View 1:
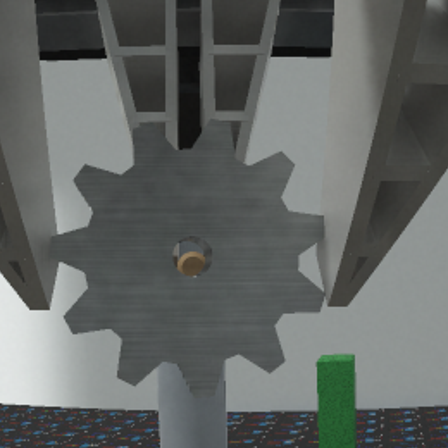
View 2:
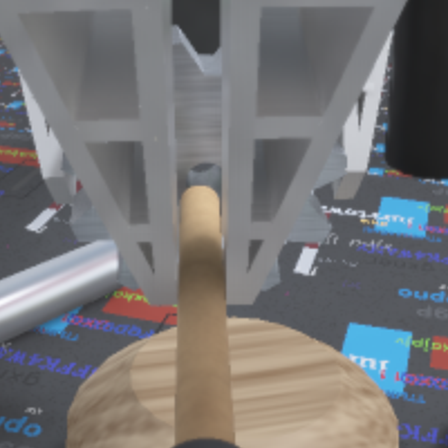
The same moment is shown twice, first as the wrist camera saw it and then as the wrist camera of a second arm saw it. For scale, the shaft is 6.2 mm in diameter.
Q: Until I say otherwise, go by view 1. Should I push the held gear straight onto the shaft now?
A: No. Swing the held gear's back end 5 deg left, pivoting on its leading end. Shift the held gear 1 mm right and 1 mm down in the image. Then guide it straight on.

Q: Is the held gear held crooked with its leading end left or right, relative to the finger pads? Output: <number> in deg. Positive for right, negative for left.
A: -5
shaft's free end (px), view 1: [193, 267]
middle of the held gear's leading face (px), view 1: [187, 259]
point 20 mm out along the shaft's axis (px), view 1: [193, 264]
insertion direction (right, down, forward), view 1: [0.01, 0.09, 1.00]
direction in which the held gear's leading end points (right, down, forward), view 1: [-0.07, 0.09, 0.99]
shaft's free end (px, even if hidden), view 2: [199, 200]
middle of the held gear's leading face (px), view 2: [206, 181]
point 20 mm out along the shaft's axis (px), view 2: [198, 154]
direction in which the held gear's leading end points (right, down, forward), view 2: [0.10, 0.42, -0.90]
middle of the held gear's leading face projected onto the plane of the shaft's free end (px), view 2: [206, 192]
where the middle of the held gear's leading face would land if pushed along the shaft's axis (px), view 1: [187, 259]

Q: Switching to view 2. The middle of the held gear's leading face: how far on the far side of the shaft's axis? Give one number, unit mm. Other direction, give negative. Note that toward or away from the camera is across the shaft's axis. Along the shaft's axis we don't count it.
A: -1
